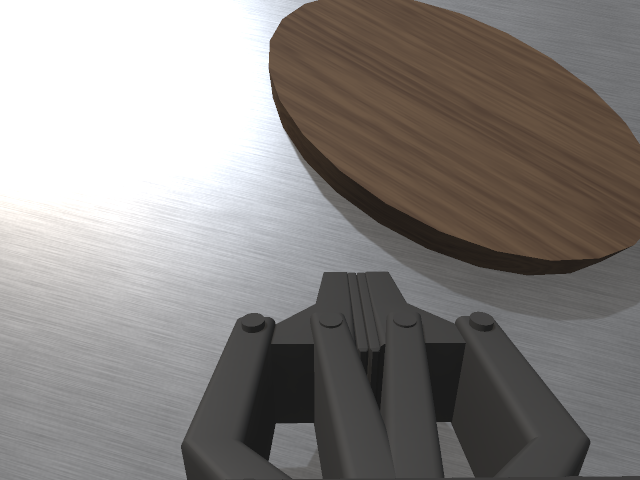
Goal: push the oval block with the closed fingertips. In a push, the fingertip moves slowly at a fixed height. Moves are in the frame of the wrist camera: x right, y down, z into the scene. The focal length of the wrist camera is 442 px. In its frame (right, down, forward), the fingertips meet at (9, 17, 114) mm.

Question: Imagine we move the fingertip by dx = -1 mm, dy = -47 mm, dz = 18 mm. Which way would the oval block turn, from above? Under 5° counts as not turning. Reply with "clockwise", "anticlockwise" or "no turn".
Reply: clockwise

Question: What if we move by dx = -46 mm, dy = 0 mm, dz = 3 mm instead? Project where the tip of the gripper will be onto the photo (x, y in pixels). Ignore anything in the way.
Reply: (179, 305)

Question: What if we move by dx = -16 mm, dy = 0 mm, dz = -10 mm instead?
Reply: (292, 313)

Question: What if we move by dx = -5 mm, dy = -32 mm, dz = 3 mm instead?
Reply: (334, 184)
